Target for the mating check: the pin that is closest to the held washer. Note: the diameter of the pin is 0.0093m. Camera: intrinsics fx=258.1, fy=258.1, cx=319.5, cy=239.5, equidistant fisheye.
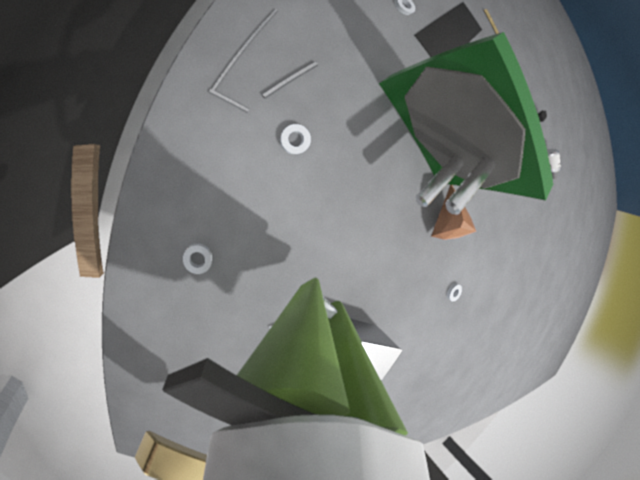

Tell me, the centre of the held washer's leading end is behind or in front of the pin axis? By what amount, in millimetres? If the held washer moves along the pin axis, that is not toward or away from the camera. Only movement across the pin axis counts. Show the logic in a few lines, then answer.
Leading end at [325, 299], pin at [419, 202]
Gap along the axis ≈ 78.9 mm
Pushed straight on, it lands at [422, 201]
Its miss has a component of 3.2 px toward the viewer
Scale that way ≈ 0.74 px/mm
Offset = 3.2 / 0.74 = 4.3 mm
Answer: 4.3 mm in front

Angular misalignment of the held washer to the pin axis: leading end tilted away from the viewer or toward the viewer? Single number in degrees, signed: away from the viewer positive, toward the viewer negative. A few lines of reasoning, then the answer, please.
If it were straight, the held washer would be seen about 94° from end-on
It's seen about 94° from end-on
Its back end leans 94 - 94 = 0°
Answer: 0

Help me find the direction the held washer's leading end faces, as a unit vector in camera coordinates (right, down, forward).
[0.72, -0.69, 0.08]

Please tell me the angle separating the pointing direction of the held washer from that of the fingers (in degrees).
65

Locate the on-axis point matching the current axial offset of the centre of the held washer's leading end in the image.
[325, 298]
